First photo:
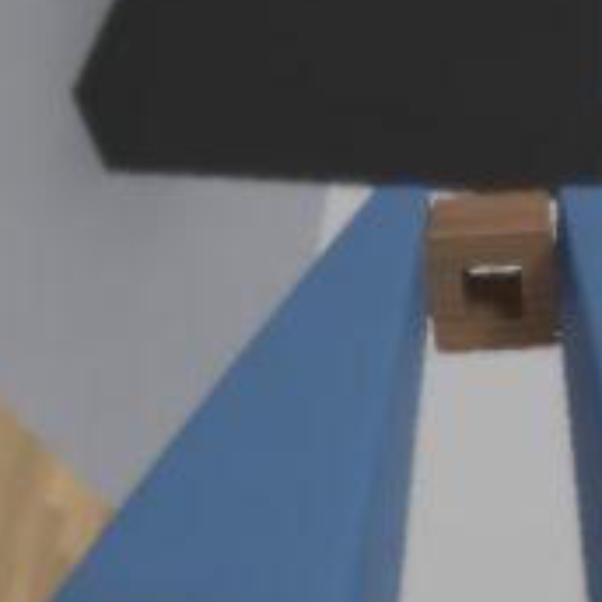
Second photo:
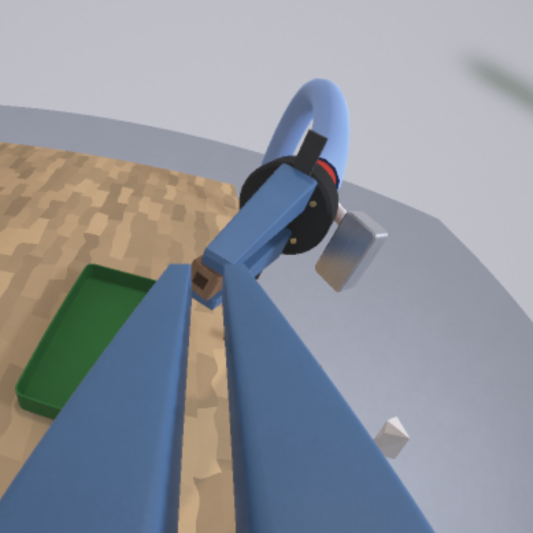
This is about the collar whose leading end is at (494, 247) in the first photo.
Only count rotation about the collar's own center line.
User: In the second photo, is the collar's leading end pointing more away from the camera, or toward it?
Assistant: toward

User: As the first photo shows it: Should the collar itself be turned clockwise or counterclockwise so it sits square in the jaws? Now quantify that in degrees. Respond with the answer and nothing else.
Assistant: clockwise, 4°

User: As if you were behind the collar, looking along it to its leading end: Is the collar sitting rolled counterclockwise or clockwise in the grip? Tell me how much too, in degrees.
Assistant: counterclockwise, 4°

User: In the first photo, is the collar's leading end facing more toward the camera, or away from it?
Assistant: away

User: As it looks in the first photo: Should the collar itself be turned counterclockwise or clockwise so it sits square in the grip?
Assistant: clockwise
